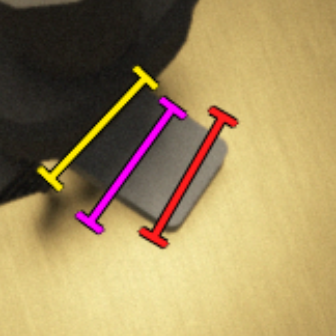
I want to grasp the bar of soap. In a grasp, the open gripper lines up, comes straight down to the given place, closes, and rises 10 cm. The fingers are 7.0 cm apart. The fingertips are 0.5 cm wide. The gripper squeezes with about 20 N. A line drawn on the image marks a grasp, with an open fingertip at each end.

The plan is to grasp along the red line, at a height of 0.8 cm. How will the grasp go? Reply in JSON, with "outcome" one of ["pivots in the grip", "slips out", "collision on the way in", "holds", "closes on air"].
{"outcome": "holds"}
